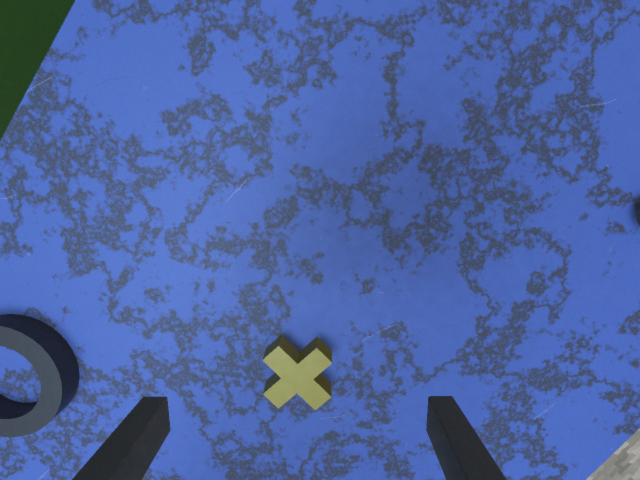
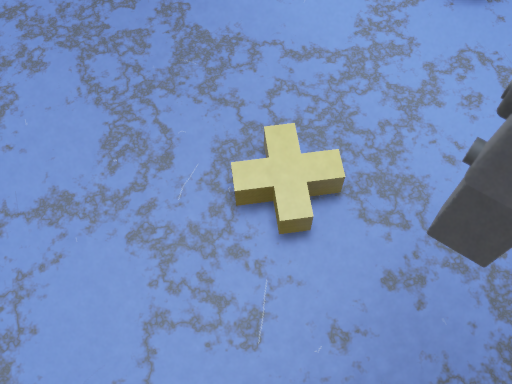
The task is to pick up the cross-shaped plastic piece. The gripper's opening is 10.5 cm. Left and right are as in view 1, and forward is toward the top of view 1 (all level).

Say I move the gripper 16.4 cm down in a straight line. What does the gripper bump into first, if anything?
Nothing
